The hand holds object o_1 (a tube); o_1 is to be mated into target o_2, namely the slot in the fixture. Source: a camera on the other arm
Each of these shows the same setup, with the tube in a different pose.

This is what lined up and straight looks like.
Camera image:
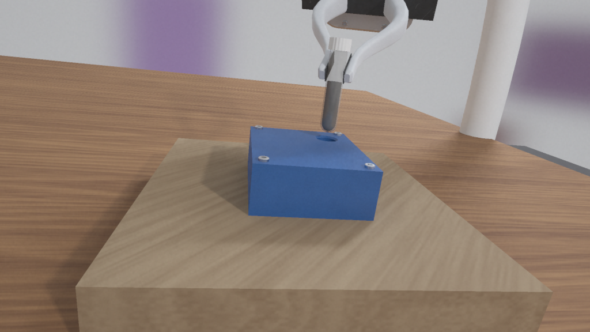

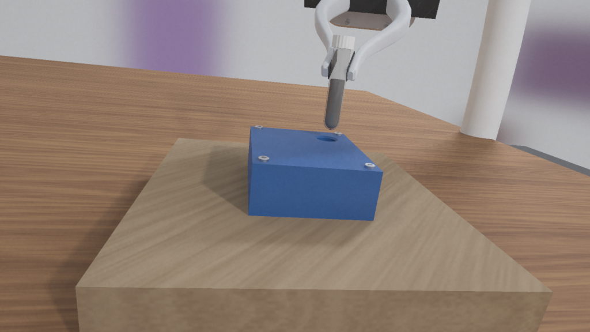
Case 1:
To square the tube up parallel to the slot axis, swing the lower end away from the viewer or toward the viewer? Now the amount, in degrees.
0.0°
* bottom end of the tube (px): (330, 129)

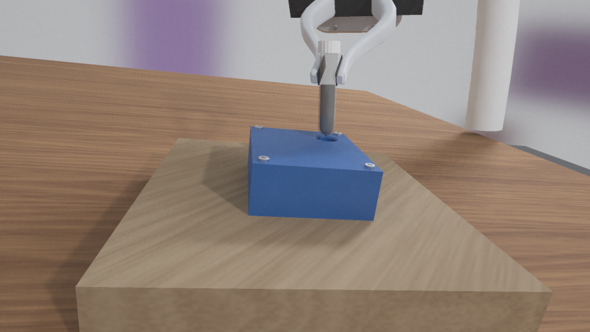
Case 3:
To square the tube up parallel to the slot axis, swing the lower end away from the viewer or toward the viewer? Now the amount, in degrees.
1.0° away
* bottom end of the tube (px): (326, 135)

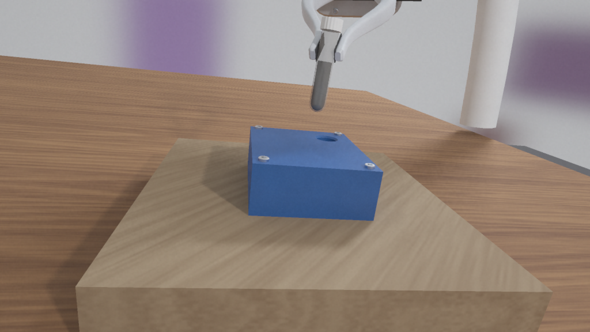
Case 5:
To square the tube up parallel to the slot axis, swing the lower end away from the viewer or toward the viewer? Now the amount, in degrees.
3.5° away
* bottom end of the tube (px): (316, 111)
